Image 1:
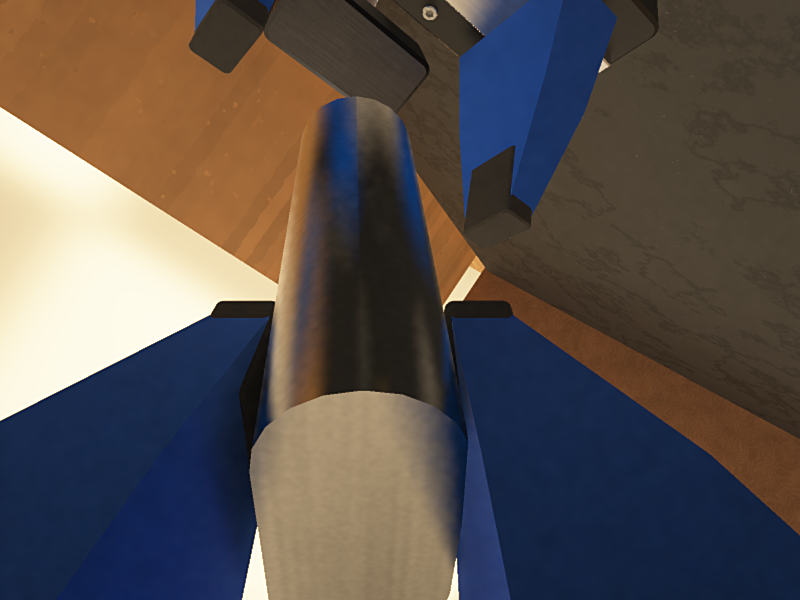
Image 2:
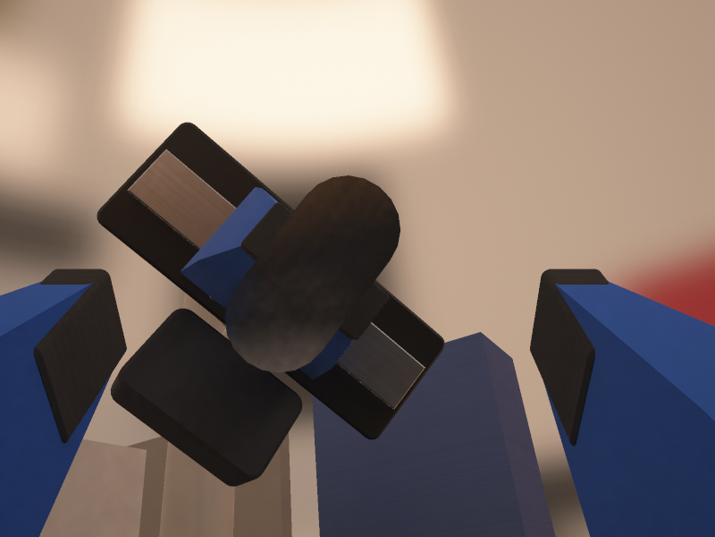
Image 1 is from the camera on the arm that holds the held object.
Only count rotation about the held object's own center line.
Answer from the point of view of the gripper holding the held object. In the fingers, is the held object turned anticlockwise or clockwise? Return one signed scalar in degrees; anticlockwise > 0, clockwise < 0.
-3
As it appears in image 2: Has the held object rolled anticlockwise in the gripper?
Yes
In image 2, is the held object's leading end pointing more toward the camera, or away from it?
Toward
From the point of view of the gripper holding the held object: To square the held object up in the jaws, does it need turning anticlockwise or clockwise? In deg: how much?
Anticlockwise, 3°
